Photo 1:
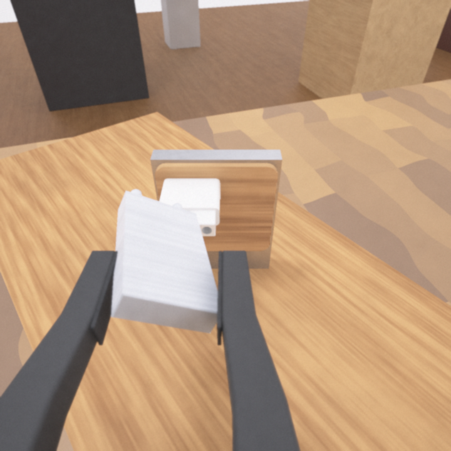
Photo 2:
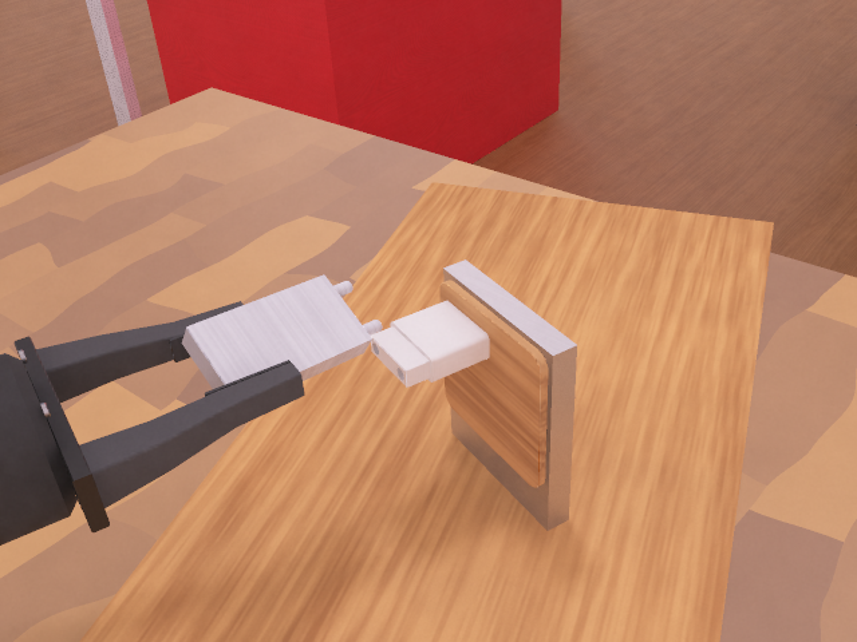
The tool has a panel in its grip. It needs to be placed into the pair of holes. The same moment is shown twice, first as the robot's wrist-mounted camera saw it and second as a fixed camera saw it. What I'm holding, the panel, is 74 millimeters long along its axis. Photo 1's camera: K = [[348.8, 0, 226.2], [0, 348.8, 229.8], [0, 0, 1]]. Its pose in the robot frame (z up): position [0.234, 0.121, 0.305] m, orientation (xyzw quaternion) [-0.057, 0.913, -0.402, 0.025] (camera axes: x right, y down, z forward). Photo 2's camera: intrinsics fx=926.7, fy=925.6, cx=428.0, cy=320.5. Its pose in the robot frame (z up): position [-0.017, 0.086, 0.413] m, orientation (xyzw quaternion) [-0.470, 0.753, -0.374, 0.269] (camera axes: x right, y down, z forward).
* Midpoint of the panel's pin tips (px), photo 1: (157, 200)
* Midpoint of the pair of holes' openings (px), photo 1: (187, 230)
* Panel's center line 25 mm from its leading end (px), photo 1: (160, 229)
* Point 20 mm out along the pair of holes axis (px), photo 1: (183, 257)
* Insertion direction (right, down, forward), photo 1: [0.00, -0.68, 0.74]
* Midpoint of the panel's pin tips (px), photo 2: (364, 305)
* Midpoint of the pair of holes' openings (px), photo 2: (387, 361)
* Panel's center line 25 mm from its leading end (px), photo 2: (315, 325)
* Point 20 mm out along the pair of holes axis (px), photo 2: (345, 378)
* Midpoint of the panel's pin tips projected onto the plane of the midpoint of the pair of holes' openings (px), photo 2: (368, 303)
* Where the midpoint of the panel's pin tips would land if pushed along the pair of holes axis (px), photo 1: (157, 197)
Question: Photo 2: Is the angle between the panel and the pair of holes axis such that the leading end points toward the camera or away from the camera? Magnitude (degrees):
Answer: 14 deg away
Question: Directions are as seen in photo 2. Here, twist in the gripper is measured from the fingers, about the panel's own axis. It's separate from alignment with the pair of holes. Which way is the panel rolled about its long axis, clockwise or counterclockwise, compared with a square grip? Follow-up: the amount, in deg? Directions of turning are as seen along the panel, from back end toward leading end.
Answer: 28 deg clockwise
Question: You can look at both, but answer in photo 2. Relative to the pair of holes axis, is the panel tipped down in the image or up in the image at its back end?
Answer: Down
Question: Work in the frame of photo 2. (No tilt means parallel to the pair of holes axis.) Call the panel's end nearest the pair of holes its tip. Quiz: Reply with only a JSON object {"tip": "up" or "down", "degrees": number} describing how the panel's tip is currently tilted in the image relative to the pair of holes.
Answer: {"tip": "up", "degrees": 2}
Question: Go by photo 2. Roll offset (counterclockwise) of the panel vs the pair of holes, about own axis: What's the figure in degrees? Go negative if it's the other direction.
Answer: -29
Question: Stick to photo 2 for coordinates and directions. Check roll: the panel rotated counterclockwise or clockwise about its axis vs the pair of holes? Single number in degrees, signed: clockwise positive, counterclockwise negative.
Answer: 29
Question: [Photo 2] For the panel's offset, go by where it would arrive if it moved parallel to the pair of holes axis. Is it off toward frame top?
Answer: Yes
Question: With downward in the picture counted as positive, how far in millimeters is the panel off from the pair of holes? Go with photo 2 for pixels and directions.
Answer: -25.1 mm
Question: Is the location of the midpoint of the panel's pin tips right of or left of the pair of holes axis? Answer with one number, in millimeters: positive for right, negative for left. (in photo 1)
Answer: -17.6
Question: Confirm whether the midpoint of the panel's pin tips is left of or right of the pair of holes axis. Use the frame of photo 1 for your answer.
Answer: Left
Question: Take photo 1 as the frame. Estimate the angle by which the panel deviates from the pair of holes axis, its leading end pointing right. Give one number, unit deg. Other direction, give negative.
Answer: -10
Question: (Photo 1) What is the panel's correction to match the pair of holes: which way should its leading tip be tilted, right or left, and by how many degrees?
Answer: Right, 10 degrees
